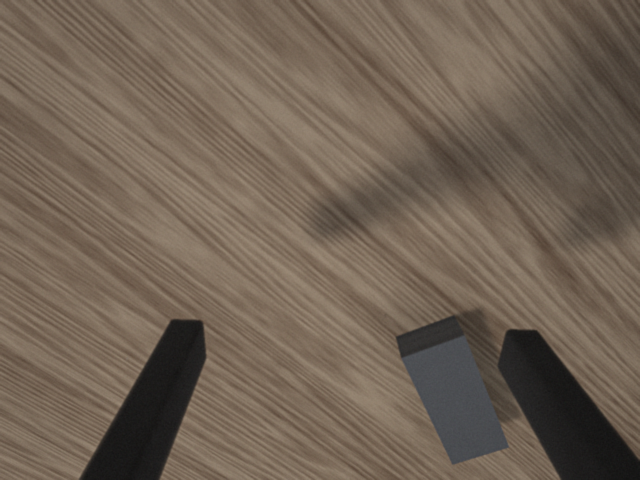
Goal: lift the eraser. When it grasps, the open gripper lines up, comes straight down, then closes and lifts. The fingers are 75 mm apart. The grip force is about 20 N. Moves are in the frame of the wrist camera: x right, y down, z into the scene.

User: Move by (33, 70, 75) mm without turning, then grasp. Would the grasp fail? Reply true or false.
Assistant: true
